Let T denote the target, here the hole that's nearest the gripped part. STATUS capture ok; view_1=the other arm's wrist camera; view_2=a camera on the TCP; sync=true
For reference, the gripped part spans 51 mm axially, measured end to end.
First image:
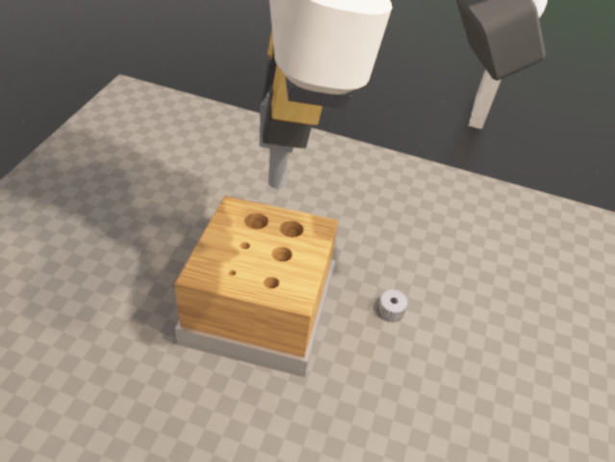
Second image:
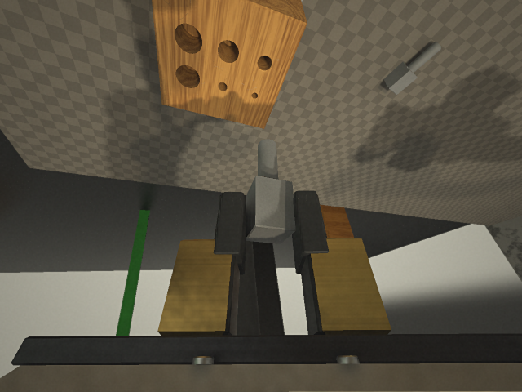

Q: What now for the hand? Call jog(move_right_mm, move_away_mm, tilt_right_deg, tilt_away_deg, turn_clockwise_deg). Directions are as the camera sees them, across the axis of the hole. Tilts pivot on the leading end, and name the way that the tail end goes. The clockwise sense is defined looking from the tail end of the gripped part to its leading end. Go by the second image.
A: jog(-0.1, 0.1, 0, 0, 0)
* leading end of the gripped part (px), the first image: (277, 184)
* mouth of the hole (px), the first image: (271, 282)
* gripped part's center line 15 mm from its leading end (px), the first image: (278, 162)
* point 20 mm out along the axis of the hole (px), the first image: (272, 260)
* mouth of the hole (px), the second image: (264, 63)
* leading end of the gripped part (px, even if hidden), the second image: (267, 144)
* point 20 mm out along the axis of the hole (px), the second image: (265, 79)
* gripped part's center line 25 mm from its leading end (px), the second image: (268, 183)
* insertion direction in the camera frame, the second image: [-0.01, -0.85, 0.52]
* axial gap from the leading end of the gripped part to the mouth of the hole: 80.2 mm
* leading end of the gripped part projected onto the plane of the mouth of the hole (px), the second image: (264, 63)
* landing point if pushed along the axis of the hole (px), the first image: (271, 282)
